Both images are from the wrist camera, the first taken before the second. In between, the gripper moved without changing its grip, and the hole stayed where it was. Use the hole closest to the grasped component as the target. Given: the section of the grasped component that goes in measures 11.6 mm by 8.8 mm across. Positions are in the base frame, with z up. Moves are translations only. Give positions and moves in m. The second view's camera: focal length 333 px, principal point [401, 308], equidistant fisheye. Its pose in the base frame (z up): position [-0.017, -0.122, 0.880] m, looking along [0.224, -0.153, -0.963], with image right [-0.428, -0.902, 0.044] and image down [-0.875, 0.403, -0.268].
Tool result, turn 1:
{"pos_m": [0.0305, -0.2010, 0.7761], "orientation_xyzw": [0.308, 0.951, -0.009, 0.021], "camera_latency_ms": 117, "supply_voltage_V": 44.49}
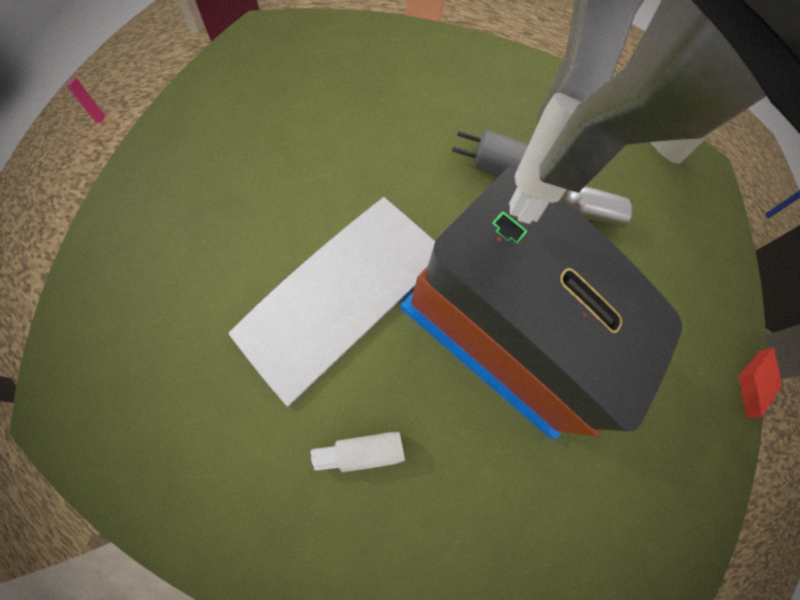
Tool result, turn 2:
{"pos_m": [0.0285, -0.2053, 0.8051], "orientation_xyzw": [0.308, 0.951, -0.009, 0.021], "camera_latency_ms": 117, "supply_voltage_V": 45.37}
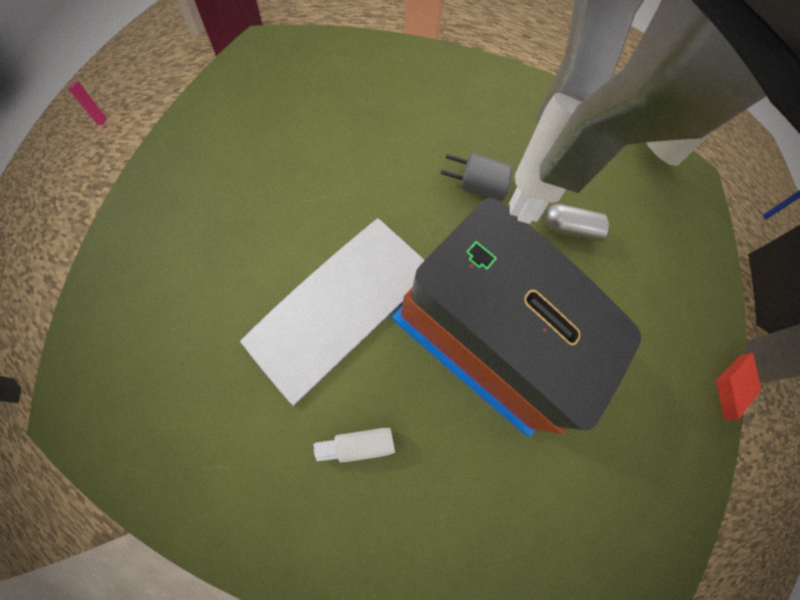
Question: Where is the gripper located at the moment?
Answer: [0.0285, -0.2053, 0.8051]

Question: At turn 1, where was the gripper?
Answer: [0.0305, -0.2010, 0.7761]
